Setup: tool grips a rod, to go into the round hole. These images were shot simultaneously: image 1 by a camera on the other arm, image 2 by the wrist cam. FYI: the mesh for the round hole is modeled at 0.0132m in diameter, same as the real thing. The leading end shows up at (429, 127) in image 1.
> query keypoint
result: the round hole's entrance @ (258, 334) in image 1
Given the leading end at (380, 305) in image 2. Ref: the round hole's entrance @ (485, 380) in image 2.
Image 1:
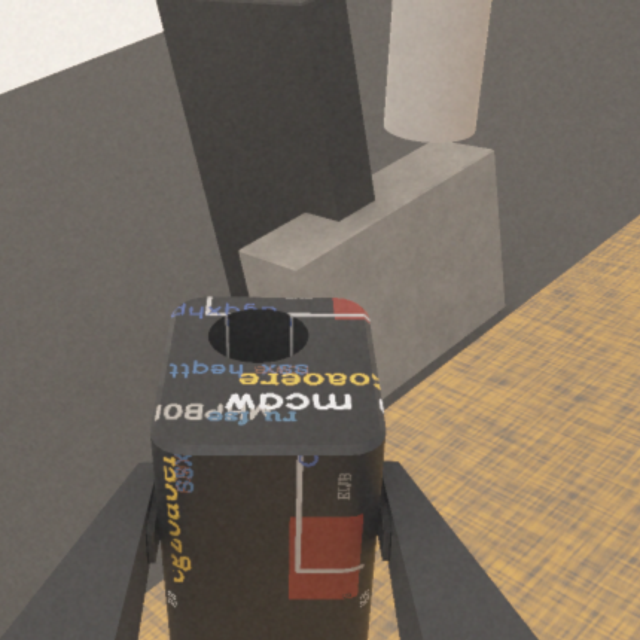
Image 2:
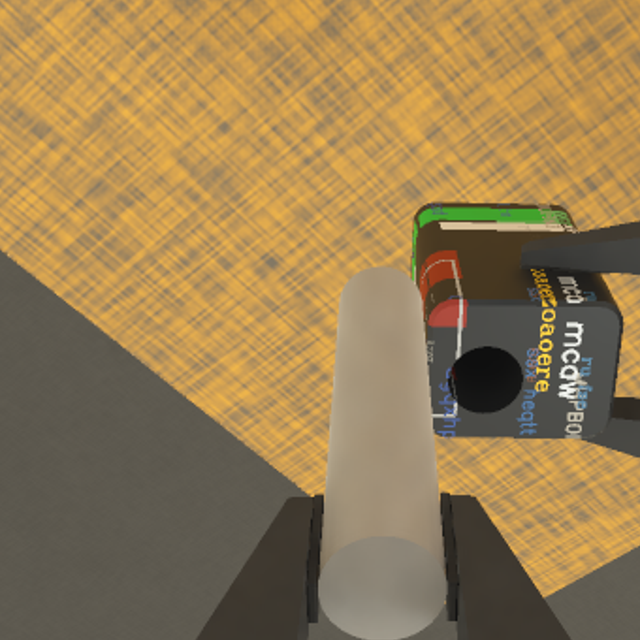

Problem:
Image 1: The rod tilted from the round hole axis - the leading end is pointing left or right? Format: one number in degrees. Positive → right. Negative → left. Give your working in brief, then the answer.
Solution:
Leading end at (429, 127)
10 mm back along its center line: (436, 52)
If it were straight, that would be at (436, 52)
The difference has a component of 0.1 px right
At about 7.71 px/mm, that's 0.1 / 7.71 = 0.0 mm
Its rear end leans asin(0.0 / 10) = 0° that way
Final answer: 0

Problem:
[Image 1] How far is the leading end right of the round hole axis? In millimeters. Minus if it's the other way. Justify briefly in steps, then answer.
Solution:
Leading end at (429, 127), round hole at (258, 334)
Gap along the axis ≈ 21.3 mm
Pushed straight in, it lands at (415, 265)
Its miss has a component of 153.1 px right
Scale that way ≈ 7.15 px/mm
Offset = 153.1 / 7.15 = 21.4 mm
Final answer: 21.4

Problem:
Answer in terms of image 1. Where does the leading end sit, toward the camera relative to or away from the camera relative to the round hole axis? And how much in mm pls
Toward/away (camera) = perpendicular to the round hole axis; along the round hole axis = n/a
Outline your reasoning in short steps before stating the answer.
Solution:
Image 1: leading end at (429, 127), round hole at (258, 334)
Image 2: leading end at (380, 305), round hole at (485, 380)
Let g be the gap along the axis, d the offset away from image 1's camera, and s the offset to the right in image 1
s ≈ 21.4 mm
In image 1 it looks 28.0 mm out along the axis: 0.84 g + 0.54 d - 0.06 s = 28.0
In image 2 it looks -12.7 mm across the axis (right is positive): -0.94 d + 0.34 s = -12.7
Solving: g = 21.2 mm, d = 21.3 mm
Final answer: away, 21.3 mm

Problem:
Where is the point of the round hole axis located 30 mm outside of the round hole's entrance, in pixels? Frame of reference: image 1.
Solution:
(256, 110)

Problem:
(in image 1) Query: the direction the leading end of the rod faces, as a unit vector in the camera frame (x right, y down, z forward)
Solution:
[-0.02, 0.84, 0.54]

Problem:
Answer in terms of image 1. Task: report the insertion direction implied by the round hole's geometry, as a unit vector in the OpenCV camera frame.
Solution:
[-0.02, 0.83, 0.56]

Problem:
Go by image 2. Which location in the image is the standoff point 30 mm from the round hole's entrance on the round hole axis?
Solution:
(506, 469)

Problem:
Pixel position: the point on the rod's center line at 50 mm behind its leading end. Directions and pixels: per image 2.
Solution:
(381, 482)

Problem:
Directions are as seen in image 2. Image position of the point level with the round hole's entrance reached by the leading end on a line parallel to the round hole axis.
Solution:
(377, 254)
